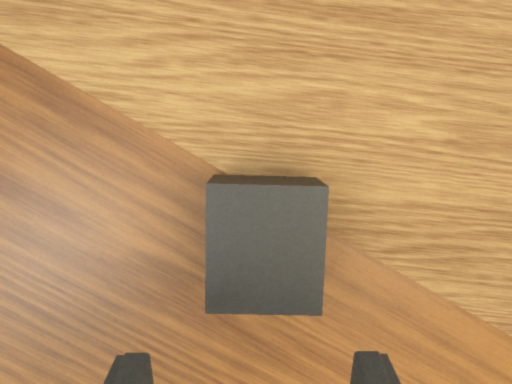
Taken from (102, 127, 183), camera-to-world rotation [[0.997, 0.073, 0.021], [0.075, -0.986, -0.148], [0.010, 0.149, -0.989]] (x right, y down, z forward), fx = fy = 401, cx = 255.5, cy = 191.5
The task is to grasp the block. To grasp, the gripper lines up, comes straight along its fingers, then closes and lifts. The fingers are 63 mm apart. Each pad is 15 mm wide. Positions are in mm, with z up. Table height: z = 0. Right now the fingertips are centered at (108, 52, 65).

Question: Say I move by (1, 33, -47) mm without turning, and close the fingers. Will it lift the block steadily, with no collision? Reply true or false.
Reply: true

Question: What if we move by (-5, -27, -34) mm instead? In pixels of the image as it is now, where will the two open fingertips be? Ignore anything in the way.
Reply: (158, 383) and (311, 382)

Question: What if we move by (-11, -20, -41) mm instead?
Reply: (148, 357) and (296, 356)

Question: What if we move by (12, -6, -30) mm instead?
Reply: (202, 343) and (361, 342)

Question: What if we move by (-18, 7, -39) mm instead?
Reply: (132, 298) and (286, 297)

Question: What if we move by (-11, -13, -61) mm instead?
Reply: (159, 318) and (292, 318)

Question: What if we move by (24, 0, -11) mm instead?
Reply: (230, 358) and (412, 357)

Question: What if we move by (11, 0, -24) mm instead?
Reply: (196, 336) and (363, 335)
